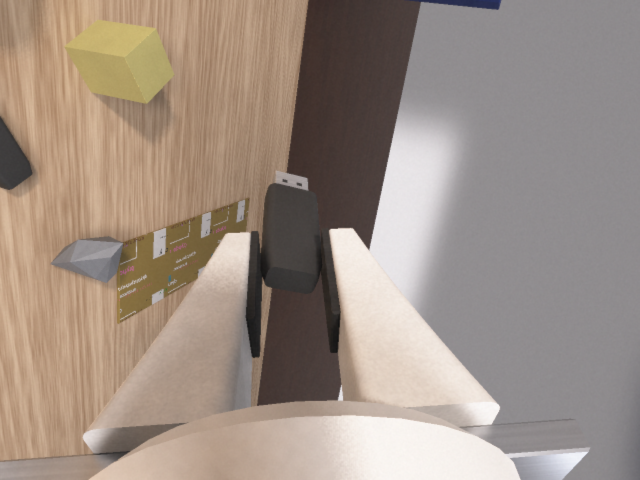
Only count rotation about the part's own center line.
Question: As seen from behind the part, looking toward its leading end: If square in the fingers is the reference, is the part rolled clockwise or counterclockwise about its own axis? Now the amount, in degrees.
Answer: clockwise, 18°

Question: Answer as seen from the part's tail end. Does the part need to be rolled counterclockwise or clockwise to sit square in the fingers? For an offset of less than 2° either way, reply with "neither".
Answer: counterclockwise
